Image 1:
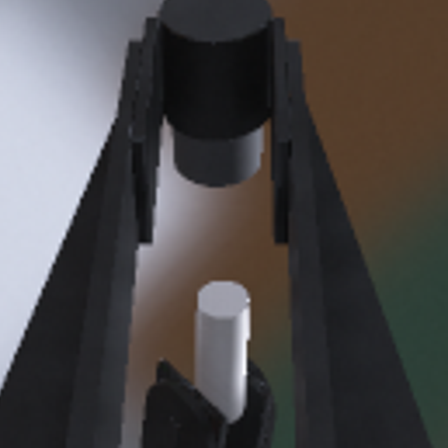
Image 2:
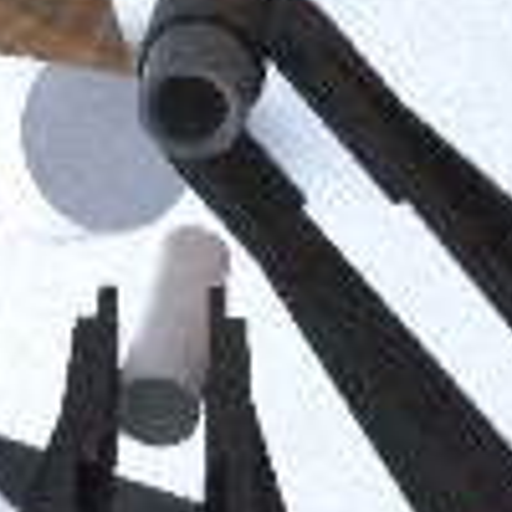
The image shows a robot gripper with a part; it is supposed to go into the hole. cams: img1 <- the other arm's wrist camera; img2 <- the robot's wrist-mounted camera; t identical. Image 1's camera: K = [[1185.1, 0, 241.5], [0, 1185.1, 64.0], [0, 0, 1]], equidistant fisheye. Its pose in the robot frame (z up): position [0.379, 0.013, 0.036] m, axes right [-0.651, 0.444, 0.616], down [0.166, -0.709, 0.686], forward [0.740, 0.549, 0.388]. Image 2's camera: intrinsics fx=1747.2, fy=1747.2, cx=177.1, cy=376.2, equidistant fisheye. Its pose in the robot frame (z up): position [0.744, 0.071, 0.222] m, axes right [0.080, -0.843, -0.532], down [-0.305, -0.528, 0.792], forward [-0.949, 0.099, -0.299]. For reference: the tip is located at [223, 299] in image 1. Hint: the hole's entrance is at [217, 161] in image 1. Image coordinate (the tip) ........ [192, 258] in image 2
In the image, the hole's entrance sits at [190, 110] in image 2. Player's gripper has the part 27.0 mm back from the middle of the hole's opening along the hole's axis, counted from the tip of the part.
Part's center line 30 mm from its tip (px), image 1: [220, 400]
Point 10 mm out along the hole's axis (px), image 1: [218, 205]
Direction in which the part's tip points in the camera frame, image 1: [0.03, -0.82, -0.58]
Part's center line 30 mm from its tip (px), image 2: [158, 403]
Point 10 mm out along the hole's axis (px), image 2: [180, 147]
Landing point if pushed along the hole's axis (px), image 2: [217, 147]
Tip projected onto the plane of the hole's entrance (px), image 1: [221, 185]
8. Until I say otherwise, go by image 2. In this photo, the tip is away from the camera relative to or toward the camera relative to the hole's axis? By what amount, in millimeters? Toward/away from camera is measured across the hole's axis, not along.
Away, 5 mm
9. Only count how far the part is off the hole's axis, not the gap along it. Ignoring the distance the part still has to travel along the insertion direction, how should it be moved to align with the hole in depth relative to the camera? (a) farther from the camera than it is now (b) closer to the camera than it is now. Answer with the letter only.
b
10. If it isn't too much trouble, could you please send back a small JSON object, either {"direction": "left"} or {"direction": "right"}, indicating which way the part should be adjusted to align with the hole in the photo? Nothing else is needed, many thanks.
{"direction": "left"}
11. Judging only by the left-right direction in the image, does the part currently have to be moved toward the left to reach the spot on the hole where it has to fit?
Yes
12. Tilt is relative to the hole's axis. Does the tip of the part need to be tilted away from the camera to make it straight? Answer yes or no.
no
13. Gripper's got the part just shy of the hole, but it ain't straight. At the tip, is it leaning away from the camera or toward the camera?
Away
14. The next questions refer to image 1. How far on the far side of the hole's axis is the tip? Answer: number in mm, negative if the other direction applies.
-7
